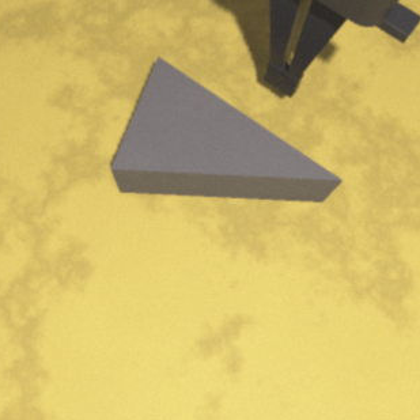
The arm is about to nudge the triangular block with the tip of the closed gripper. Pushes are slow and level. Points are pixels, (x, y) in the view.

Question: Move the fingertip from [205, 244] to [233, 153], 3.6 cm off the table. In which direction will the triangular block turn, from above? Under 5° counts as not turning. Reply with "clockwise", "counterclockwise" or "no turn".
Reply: counterclockwise
